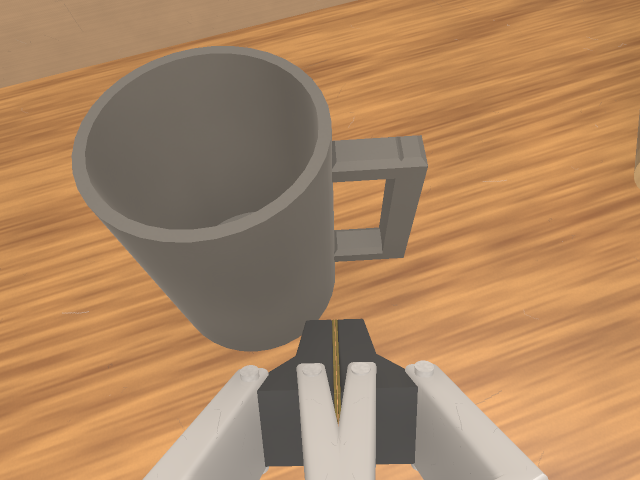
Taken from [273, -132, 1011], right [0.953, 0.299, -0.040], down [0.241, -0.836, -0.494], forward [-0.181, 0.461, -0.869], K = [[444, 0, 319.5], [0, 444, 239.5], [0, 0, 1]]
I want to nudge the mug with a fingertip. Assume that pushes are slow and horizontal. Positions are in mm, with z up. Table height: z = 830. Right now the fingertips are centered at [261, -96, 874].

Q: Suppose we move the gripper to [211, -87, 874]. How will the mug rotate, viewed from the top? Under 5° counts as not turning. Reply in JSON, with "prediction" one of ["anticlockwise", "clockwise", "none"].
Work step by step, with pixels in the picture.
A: The push goes from [335, 352] to [201, 284].
In the picture, it goes mostly left.
The center of mass is at [257, 227]. Projected to the push's height, it's at [255, 222].
The push's line passes below the center of mass.
Pushing left, below the center of mass, turns it clockwise.
Answer: {"prediction": "clockwise"}

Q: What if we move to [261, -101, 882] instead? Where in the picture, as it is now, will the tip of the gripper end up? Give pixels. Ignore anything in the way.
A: [330, 362]

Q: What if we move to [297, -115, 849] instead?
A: [424, 462]
